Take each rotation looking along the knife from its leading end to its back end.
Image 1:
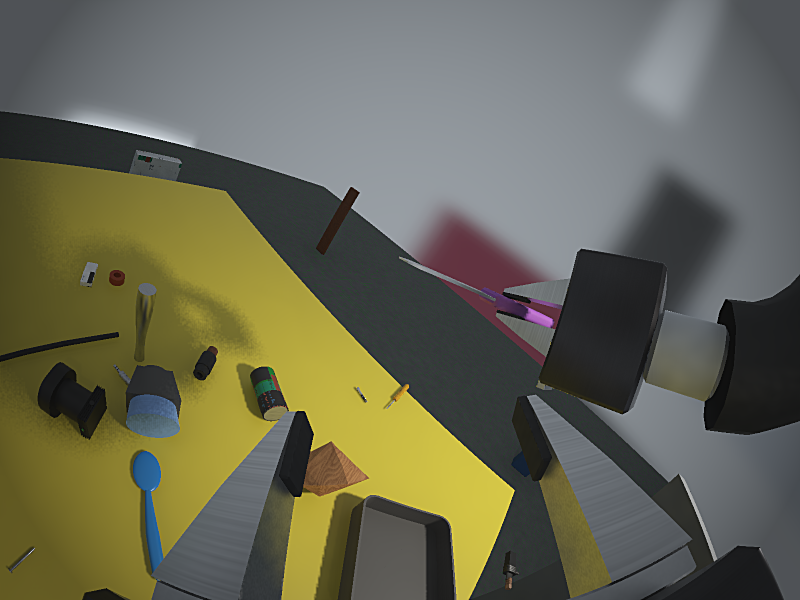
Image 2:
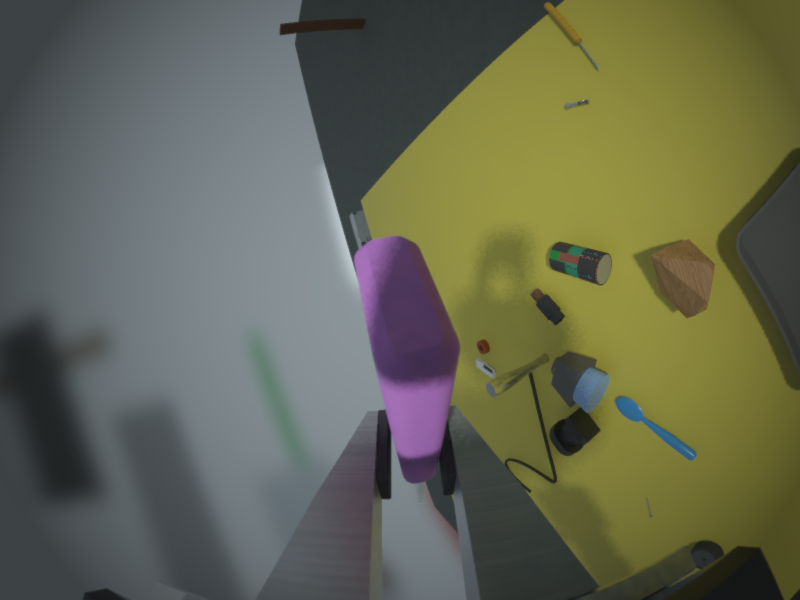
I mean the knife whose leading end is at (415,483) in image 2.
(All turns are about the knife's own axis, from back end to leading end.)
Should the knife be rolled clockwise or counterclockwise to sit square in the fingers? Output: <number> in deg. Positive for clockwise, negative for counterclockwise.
-10
